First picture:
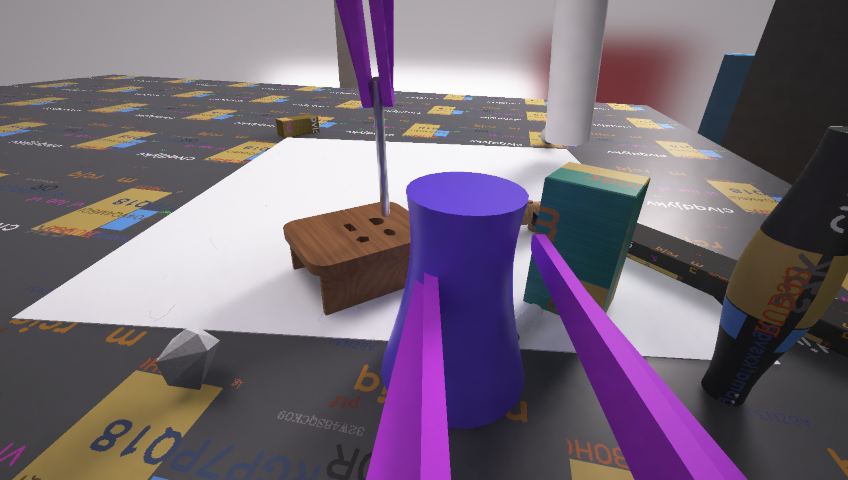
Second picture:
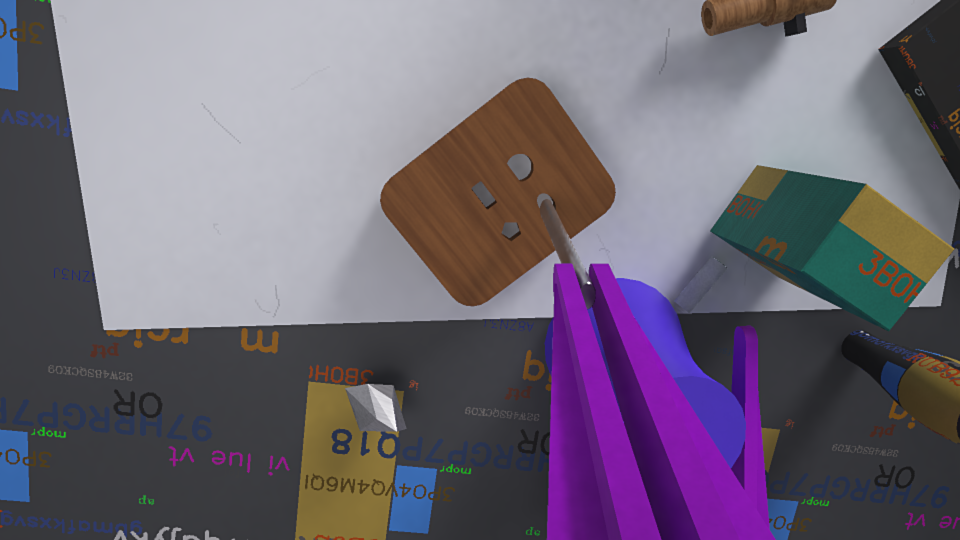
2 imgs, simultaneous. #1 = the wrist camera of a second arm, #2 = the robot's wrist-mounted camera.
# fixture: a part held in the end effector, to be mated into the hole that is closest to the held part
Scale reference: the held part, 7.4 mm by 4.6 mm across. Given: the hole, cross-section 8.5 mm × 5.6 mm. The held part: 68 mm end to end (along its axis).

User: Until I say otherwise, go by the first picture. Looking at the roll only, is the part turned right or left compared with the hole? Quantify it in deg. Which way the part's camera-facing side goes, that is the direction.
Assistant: Left, 35°

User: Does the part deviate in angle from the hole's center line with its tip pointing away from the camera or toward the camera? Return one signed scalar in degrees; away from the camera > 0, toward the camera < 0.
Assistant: 9

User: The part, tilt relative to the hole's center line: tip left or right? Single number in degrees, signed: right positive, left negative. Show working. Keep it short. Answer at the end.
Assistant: Tip at (385, 213)
50 mm back along its center line: (379, 120)
If it were straight, that would be at (383, 115)
The difference has a component of 4.4 px left
At about 2.2 px/mm, that's 4.4 / 2.2 = 2.0 mm
Its tail end leans asin(2.0 / 50) = 2° that way, so its tip points right
=> 2

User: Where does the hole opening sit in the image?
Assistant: (389, 232)

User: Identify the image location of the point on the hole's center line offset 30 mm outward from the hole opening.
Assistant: (388, 179)

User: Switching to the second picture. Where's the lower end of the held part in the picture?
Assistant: (546, 209)

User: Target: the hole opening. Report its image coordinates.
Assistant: (546, 204)

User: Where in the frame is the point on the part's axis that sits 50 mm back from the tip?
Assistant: (573, 267)

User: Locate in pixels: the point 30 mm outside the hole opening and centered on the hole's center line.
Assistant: (562, 217)

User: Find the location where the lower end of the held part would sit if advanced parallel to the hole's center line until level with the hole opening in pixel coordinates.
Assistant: (541, 204)

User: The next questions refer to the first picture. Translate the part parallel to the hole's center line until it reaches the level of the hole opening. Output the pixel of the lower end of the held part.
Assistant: (385, 232)

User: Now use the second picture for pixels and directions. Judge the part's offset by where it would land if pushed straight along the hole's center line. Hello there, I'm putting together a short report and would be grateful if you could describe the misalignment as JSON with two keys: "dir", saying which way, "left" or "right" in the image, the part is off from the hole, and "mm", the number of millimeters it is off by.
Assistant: {"dir": "left", "mm": 1.9}

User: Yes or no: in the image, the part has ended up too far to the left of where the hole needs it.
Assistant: Yes
